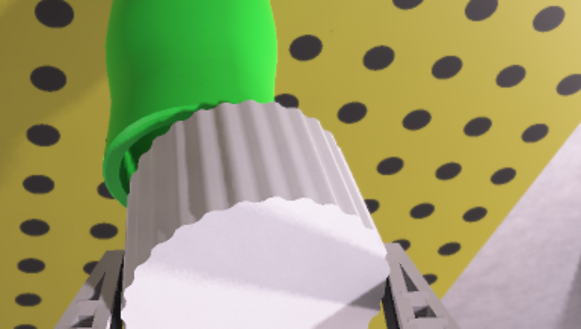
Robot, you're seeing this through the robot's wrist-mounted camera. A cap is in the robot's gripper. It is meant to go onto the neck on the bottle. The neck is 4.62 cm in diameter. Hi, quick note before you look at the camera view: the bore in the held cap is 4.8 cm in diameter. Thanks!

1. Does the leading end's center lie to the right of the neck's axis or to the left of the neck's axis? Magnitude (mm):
Right, 10.8 mm

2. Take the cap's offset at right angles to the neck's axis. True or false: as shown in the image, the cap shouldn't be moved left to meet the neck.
False

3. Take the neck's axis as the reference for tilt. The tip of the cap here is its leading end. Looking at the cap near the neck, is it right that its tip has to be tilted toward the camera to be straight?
Yes

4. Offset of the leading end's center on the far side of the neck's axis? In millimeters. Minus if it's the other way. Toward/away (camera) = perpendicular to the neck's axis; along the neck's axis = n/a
-0.6

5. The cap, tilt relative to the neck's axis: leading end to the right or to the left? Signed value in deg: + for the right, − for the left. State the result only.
-3

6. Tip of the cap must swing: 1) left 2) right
2

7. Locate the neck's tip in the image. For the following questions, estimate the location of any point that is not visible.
[195, 172]

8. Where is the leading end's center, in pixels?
[239, 191]

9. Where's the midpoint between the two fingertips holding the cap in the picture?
[253, 256]

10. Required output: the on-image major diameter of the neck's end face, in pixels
175 px

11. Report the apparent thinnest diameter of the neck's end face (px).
113 px

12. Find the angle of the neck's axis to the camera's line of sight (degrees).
52 degrees

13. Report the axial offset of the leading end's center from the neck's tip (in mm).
7.3 mm

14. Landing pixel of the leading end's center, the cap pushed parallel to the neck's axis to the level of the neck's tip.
[237, 167]

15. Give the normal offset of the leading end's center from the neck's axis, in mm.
10.8 mm
